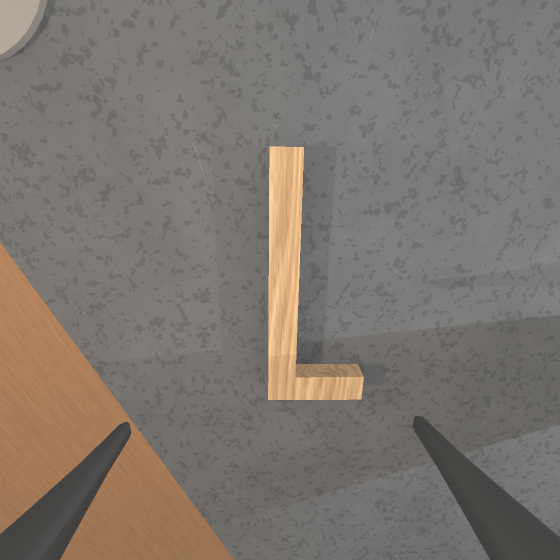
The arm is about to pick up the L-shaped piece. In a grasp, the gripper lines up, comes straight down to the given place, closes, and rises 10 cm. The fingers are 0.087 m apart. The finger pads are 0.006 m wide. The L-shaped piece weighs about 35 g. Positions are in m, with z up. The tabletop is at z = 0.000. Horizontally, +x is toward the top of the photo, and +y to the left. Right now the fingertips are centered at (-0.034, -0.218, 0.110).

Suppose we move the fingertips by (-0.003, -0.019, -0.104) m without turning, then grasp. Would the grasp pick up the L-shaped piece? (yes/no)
yes

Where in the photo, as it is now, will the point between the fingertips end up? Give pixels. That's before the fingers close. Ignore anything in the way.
(301, 305)

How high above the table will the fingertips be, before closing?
0.006 m

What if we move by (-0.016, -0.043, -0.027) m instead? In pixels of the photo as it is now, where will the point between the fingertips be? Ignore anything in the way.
(376, 404)

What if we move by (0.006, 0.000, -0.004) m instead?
(273, 400)

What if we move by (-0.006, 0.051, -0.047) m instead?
(162, 358)

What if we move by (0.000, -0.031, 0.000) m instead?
(374, 422)

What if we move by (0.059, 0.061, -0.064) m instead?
(136, 213)

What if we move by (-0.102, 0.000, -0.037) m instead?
(274, 525)
